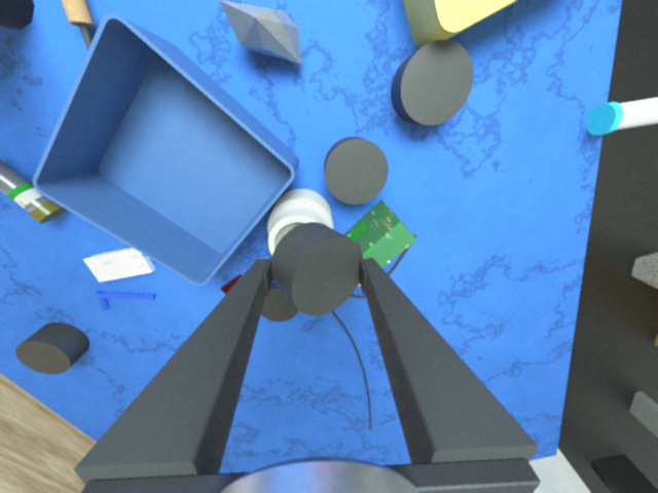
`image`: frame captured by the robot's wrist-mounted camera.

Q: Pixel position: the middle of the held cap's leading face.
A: [306, 258]

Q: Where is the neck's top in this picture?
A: [298, 245]

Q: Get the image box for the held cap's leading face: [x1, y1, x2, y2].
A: [270, 221, 337, 292]

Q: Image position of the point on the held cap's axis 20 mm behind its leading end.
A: [321, 270]

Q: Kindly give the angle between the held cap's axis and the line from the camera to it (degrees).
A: 41

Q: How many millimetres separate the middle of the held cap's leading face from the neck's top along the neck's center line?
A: 31 mm

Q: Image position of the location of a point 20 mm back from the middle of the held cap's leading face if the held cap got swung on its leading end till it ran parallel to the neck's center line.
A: [305, 272]

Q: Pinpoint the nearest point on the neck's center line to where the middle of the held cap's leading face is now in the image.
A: [296, 263]

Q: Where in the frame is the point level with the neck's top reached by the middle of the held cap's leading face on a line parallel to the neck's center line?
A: [307, 240]

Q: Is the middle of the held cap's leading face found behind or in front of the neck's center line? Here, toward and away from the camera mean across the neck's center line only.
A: In front

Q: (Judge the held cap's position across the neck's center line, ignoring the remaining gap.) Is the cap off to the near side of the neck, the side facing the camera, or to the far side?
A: near

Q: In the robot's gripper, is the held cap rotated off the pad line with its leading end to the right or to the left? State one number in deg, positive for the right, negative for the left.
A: -32
